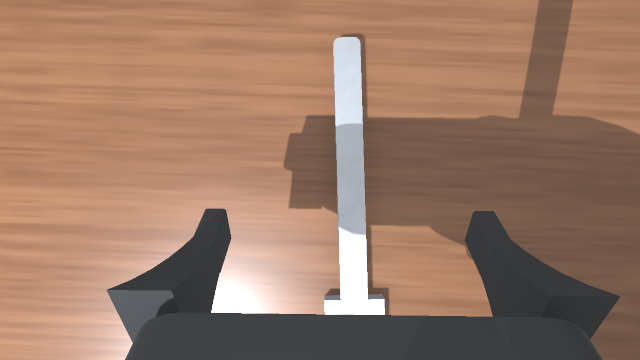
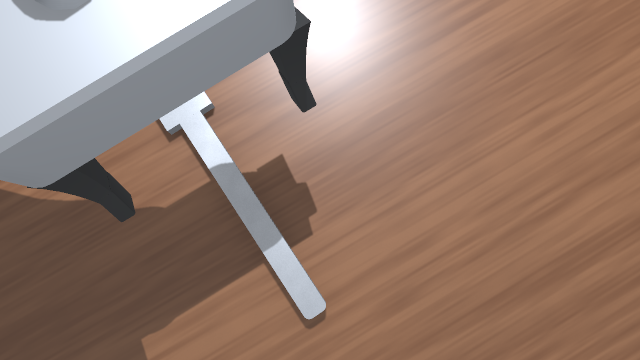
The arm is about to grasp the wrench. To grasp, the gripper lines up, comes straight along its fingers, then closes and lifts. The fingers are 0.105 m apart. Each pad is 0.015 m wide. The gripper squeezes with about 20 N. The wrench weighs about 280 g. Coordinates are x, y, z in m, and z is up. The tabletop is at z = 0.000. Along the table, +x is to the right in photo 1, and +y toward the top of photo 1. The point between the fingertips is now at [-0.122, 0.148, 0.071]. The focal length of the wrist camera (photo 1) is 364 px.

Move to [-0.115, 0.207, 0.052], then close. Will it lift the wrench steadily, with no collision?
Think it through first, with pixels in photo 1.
Open fingertips: [253, 100] and [465, 101]
Their height above the table: 0.052 m
Way in: clear.
Between the pads: nothing. They close 0.046 m short of it.
Answer: No

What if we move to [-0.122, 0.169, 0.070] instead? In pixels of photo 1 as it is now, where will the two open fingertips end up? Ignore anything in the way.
[230, 175] and [466, 177]

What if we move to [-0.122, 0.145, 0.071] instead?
[229, 230] and [468, 232]

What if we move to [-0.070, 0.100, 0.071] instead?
[348, 334] and [590, 337]

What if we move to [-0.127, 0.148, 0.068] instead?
[219, 223] and [453, 225]
